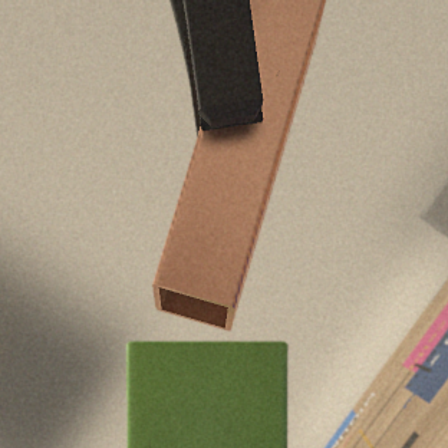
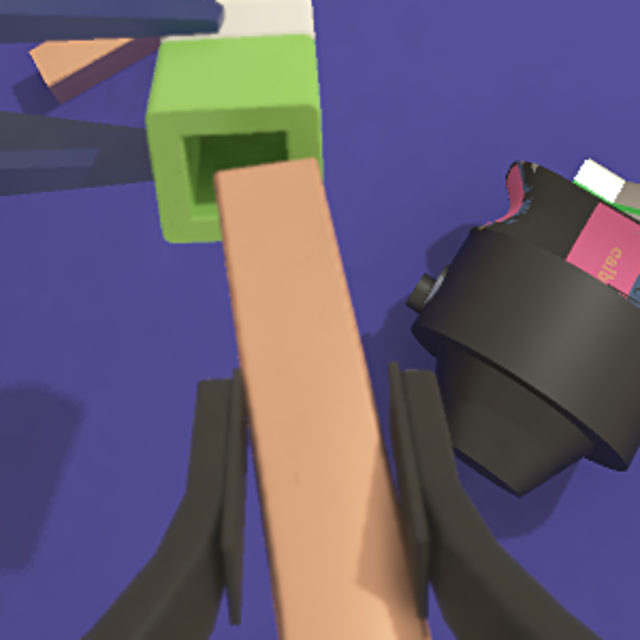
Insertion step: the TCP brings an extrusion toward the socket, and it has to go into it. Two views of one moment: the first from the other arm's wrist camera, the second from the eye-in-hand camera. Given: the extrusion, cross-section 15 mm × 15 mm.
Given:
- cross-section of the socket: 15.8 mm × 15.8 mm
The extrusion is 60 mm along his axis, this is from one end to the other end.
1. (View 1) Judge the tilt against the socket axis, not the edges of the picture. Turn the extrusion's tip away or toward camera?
away

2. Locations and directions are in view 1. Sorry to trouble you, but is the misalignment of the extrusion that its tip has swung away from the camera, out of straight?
No

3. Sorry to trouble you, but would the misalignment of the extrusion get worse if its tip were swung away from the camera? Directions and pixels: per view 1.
No

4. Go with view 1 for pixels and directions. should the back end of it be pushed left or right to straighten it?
left

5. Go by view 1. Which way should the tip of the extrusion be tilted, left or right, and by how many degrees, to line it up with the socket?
Right, 16 degrees

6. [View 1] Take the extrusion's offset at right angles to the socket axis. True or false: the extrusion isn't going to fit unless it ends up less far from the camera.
True

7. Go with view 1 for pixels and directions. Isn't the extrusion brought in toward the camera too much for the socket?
No

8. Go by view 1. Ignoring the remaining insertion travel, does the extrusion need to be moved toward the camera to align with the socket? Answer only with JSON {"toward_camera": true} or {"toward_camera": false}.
{"toward_camera": true}

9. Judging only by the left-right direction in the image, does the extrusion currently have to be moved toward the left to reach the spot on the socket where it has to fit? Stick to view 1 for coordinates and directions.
No

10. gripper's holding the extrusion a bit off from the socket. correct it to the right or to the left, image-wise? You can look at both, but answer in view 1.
to the right

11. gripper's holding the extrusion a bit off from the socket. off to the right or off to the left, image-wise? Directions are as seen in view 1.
to the left
